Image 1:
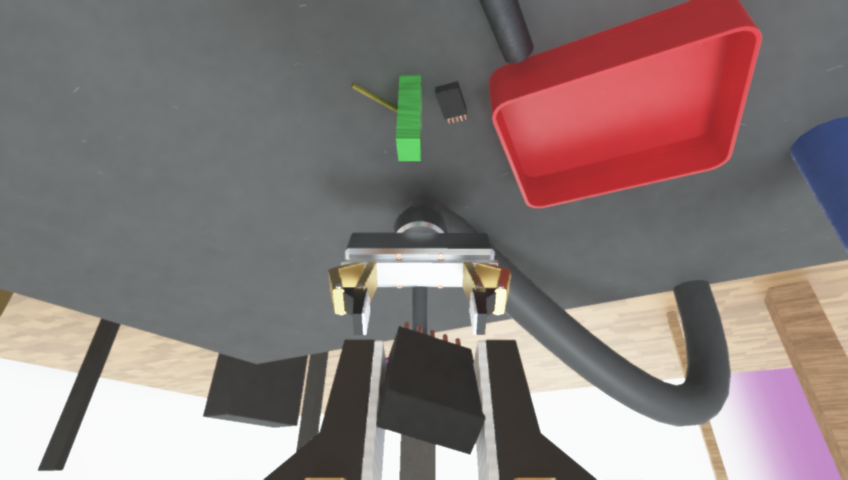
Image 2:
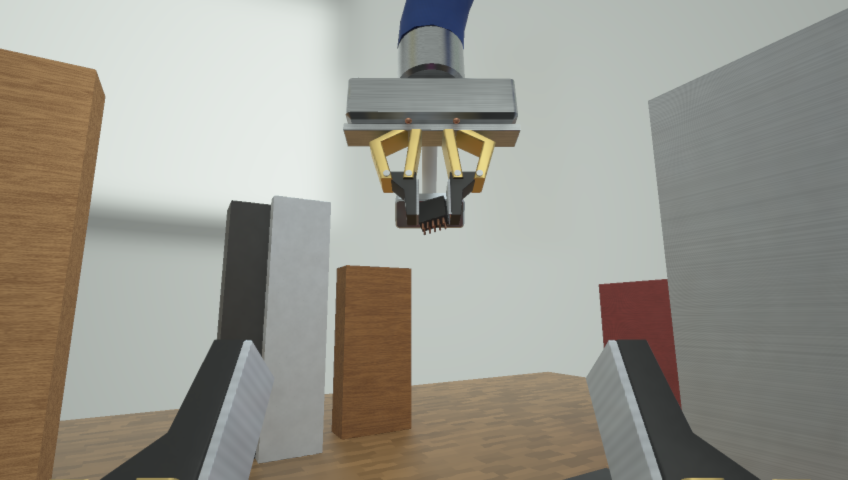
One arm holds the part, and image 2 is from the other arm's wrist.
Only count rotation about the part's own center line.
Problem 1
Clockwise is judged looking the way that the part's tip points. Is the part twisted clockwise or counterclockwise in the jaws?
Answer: clockwise

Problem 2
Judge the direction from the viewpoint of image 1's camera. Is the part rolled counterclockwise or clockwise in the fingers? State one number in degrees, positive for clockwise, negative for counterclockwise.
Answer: 19
